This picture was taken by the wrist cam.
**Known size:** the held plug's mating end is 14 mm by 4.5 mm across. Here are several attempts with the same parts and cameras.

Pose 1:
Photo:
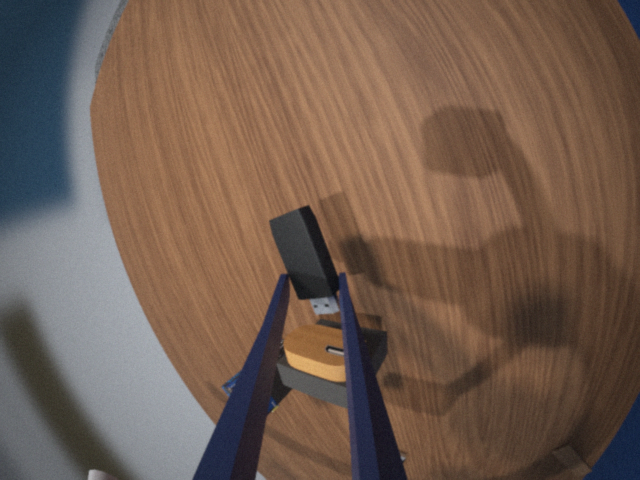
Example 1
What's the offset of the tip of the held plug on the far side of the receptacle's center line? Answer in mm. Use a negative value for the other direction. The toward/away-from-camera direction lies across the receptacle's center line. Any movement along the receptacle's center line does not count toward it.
-3

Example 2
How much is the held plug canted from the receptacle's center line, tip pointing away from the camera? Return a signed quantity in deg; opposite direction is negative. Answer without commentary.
-9

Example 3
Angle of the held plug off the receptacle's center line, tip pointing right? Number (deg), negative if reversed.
12

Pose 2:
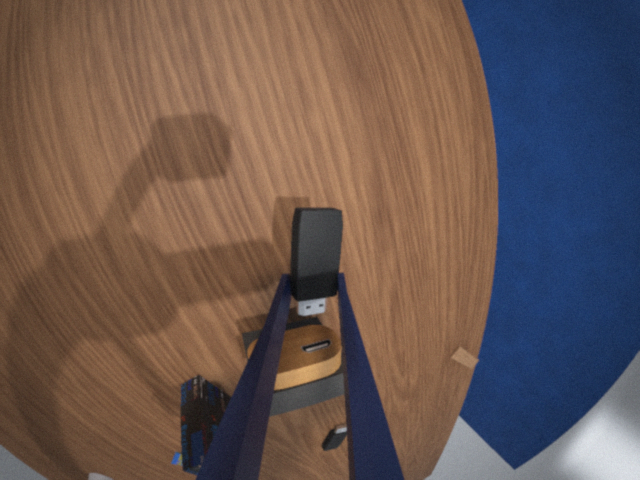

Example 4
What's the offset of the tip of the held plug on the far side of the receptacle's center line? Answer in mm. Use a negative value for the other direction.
3

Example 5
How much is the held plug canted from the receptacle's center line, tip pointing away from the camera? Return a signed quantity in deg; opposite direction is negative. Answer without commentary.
-5

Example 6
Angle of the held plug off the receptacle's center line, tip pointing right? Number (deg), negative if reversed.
-6
